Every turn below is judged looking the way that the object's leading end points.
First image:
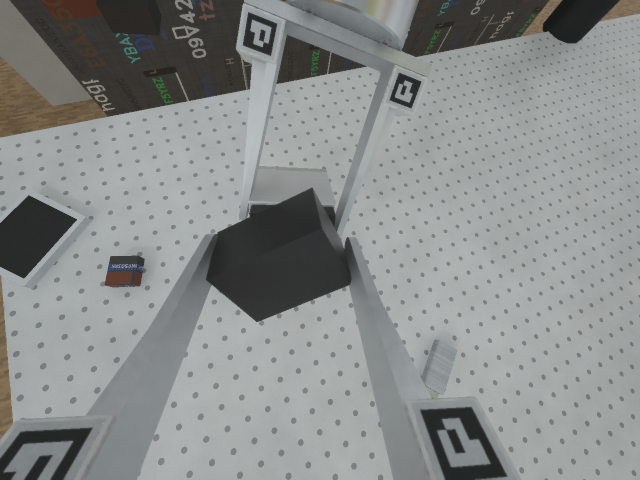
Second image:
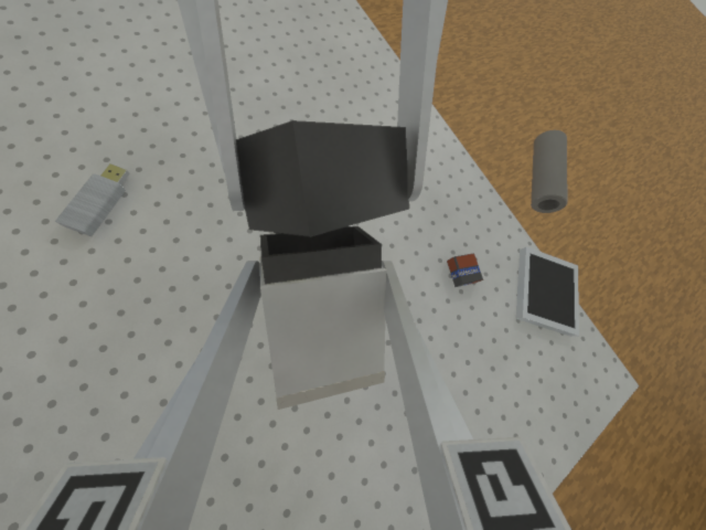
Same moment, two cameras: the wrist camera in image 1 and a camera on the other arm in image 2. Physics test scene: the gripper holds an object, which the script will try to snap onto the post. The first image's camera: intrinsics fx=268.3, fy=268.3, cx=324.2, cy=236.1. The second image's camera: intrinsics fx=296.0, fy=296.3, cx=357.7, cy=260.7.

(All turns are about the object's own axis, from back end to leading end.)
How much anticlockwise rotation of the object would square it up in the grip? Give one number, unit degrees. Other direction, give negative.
-29.0
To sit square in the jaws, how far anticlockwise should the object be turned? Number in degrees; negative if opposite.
-29.0
